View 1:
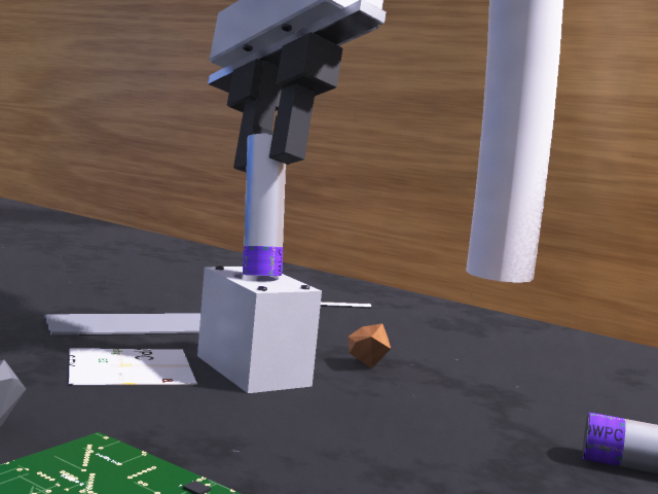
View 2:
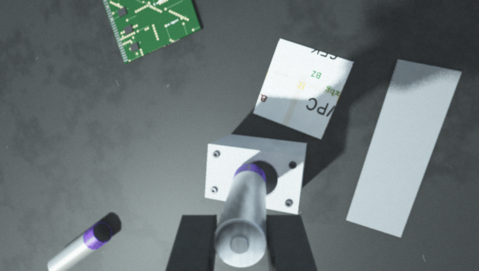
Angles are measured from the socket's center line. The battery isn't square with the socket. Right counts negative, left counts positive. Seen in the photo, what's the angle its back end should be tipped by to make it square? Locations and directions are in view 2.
10°
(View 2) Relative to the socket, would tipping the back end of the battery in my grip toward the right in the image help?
No
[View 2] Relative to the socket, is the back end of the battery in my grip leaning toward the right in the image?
Yes
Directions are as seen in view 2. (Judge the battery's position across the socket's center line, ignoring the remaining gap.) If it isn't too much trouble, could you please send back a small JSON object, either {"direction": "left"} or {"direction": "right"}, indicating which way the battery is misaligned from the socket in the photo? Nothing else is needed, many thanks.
{"direction": "left"}
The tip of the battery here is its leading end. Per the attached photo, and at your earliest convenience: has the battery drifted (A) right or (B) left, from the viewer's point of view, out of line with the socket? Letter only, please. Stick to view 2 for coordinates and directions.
B
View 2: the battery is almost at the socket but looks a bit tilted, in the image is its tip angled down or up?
its tip is angled up.
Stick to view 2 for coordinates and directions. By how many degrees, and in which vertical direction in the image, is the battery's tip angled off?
3° up
